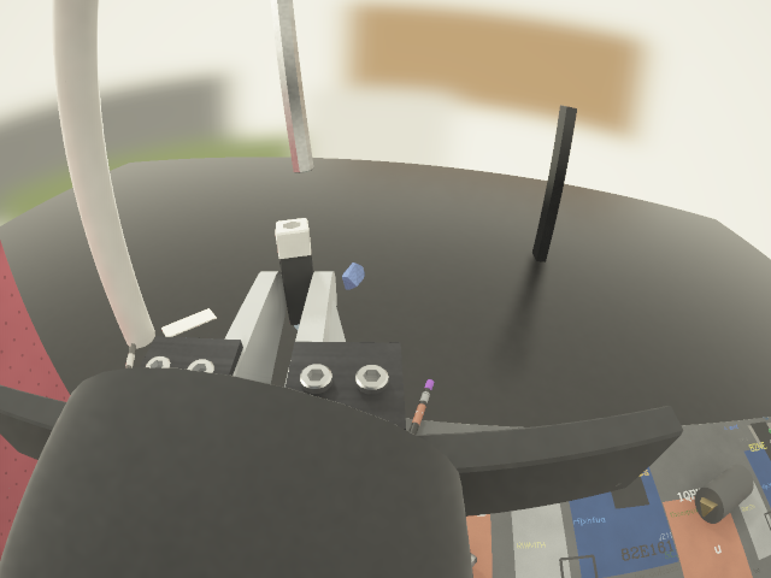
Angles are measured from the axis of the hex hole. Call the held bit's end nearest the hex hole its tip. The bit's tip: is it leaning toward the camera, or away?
toward

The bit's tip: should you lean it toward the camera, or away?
away

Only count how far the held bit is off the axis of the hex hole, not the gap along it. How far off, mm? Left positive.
-3.6 mm

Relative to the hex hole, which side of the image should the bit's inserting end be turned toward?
Left

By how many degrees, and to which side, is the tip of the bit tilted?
4° to the right

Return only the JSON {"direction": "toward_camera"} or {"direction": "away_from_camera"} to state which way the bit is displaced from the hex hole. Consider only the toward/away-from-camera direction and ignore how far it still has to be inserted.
{"direction": "toward_camera"}

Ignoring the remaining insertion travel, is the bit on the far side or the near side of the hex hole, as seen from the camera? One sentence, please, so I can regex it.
It is on the near side.
